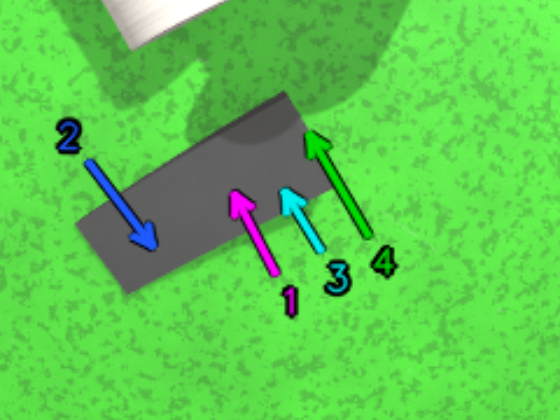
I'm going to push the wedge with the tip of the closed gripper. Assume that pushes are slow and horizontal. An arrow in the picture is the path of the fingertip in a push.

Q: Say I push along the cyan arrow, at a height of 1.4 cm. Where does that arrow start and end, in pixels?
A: From (320, 250) to (285, 192)

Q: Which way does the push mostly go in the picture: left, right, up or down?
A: up

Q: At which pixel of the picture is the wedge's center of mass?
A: (228, 182)

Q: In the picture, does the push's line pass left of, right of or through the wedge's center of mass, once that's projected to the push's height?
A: Right of it

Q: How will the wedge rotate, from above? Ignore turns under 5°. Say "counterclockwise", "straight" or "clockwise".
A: counterclockwise
